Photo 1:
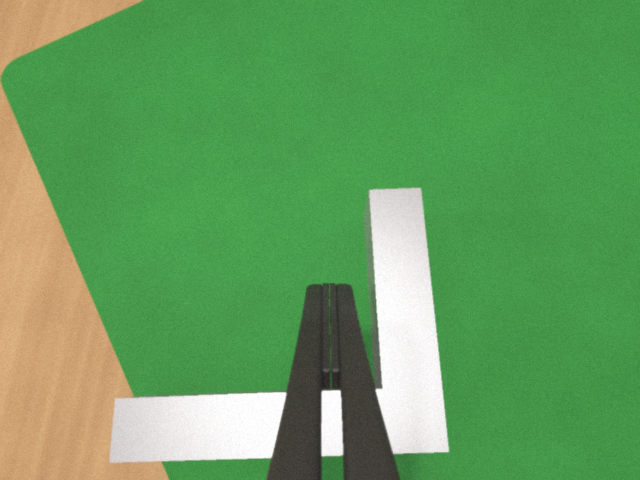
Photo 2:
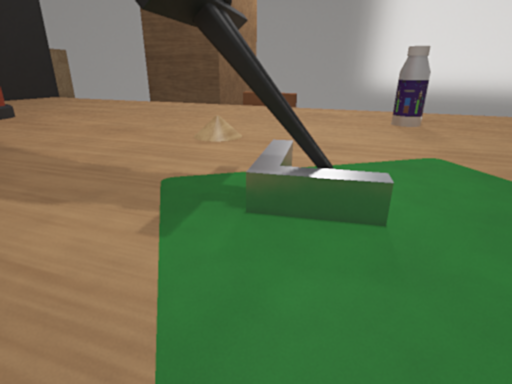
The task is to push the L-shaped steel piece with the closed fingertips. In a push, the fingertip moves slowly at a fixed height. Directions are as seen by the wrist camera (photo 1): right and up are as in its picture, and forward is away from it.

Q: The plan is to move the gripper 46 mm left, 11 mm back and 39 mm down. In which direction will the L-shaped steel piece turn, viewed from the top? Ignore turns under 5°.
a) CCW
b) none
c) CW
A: a

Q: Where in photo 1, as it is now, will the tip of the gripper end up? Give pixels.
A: [171, 429]

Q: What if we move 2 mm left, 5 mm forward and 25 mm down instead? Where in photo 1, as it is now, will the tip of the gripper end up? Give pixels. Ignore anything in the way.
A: [322, 365]

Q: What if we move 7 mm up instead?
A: [329, 269]
